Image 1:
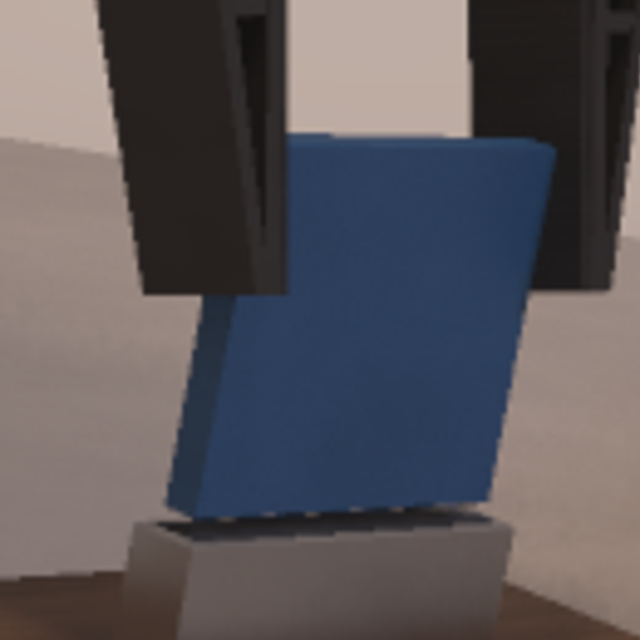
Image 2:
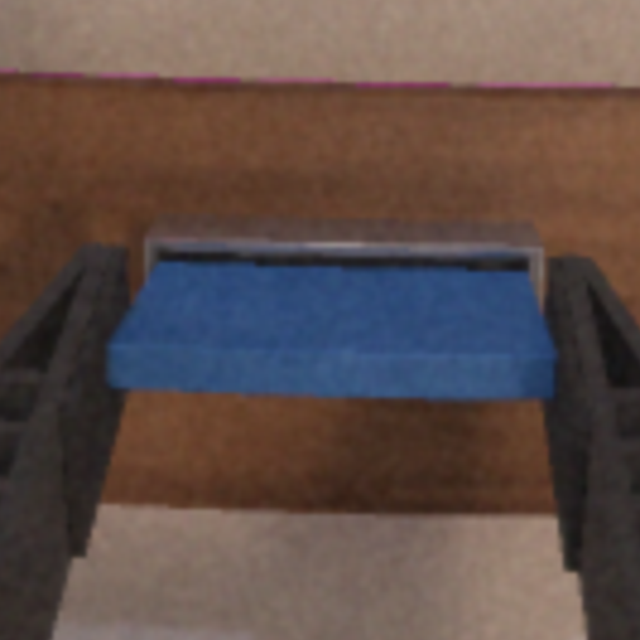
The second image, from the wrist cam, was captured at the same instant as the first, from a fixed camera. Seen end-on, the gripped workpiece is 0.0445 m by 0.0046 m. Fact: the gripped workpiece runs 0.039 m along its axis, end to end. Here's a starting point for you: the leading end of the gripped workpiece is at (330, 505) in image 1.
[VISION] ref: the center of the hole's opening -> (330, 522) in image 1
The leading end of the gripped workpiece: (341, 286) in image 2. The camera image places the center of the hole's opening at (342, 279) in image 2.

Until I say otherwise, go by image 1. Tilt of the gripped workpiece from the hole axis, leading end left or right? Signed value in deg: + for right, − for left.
0
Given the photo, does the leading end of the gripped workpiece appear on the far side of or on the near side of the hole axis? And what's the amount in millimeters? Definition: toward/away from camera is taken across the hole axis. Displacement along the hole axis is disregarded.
0 mm
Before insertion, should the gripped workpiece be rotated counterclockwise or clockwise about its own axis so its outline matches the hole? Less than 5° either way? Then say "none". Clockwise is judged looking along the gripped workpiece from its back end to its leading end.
none
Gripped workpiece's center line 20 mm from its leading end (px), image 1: (365, 321)
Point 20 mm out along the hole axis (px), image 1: (365, 339)
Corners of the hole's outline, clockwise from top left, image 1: (156, 524), (457, 506), (494, 521), (194, 540)
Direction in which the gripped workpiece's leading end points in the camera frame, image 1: [-0.18, 0.97, 0.16]
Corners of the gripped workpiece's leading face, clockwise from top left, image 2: (158, 261), (526, 270), (525, 307), (158, 298)
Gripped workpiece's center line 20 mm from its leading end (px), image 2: (336, 326)
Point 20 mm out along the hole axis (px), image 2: (337, 319)
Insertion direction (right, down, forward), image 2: [-0.01, 0.01, 1.00]
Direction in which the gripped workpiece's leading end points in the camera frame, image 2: [0.00, 0.01, 1.00]
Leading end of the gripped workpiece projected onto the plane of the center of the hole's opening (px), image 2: (342, 282)
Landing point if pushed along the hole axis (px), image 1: (327, 521)
